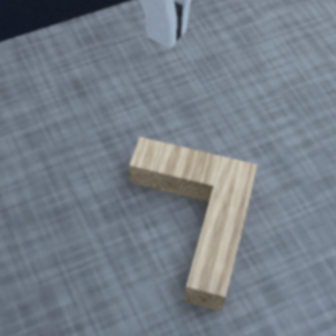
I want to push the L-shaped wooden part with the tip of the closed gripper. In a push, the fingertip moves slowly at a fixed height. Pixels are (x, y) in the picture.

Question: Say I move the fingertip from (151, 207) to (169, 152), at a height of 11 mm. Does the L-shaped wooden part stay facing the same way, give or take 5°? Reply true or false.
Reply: false
